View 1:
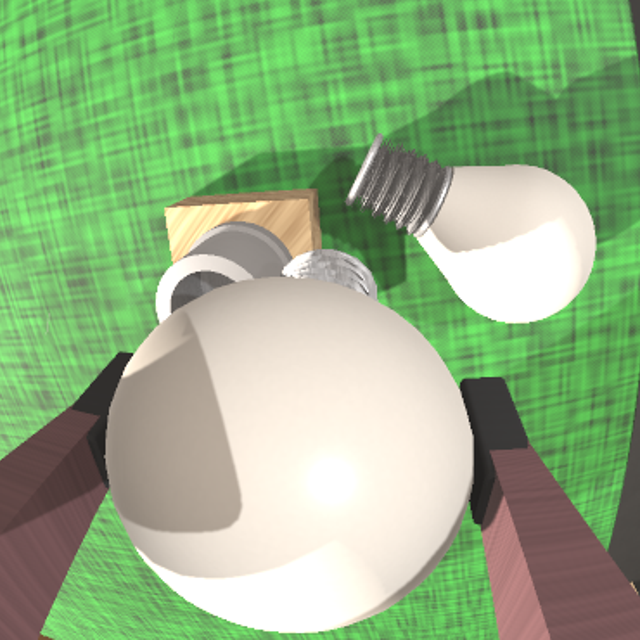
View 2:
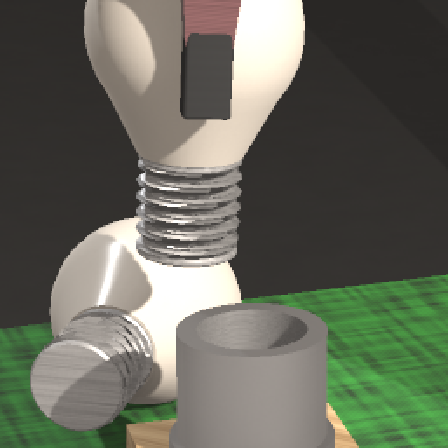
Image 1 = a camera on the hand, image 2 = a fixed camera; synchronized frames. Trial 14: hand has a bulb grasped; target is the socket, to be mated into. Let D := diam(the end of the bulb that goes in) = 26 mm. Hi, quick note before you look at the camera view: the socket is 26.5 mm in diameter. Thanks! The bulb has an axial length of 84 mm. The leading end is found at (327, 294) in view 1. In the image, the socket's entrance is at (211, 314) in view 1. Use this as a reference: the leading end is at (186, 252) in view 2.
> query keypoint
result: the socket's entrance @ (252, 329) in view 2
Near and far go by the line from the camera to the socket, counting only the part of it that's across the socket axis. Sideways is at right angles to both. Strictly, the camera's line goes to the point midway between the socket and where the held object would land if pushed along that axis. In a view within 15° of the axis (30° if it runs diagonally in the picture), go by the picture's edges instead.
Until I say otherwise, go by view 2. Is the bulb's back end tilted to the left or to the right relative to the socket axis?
right

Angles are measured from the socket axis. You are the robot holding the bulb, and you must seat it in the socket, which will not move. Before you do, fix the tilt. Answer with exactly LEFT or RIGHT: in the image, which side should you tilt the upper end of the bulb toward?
LEFT

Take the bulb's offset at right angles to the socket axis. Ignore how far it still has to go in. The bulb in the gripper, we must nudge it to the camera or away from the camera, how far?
To the camera, 33.0 mm.
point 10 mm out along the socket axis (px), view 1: (199, 328)
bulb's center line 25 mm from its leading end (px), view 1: (315, 344)
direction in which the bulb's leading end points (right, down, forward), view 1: [0.00, -0.28, 0.96]
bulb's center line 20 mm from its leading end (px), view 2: (189, 176)
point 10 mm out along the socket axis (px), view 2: (251, 290)
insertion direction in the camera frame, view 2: [-0.05, 0.94, 0.33]
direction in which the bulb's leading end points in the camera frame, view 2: [-0.09, 0.95, 0.31]
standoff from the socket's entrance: 8.2 mm
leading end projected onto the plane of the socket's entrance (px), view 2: (187, 283)
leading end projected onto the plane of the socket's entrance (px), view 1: (330, 283)
